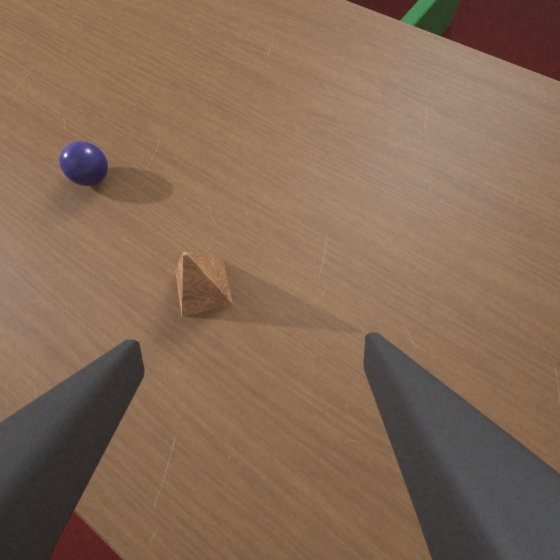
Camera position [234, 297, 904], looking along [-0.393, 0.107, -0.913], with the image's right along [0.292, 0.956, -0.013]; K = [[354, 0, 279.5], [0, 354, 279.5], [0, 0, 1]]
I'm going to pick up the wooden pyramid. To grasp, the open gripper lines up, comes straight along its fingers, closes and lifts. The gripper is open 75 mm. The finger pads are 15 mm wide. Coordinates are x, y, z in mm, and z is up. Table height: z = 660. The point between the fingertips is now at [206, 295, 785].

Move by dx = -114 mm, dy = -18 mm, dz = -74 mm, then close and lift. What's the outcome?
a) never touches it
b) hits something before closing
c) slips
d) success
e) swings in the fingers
a

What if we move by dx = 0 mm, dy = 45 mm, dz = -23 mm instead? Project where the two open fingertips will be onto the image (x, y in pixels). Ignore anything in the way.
[271, 336] and [454, 331]

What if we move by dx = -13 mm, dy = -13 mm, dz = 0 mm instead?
[99, 332] and [314, 326]

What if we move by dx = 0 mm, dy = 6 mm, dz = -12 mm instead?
[169, 359] and [372, 353]

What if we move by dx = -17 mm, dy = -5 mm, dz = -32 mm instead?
[153, 337] and [324, 332]

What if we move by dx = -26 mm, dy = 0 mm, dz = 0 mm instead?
[132, 290] and [337, 284]

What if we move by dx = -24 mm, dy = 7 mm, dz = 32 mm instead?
[113, 244] and [377, 237]

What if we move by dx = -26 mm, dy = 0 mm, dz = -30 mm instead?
[159, 315] and [327, 310]

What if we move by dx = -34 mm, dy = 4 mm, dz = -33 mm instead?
[166, 298] and [328, 293]
